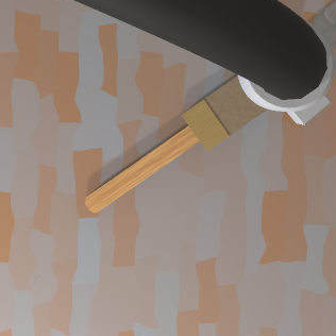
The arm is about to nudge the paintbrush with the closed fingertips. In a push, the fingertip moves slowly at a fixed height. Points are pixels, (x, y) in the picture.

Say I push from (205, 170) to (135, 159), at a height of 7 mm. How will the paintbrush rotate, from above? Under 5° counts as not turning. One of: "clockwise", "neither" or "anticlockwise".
clockwise

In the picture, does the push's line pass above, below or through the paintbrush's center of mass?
Below it

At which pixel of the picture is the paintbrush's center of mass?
(188, 137)

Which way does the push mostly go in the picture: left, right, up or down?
left
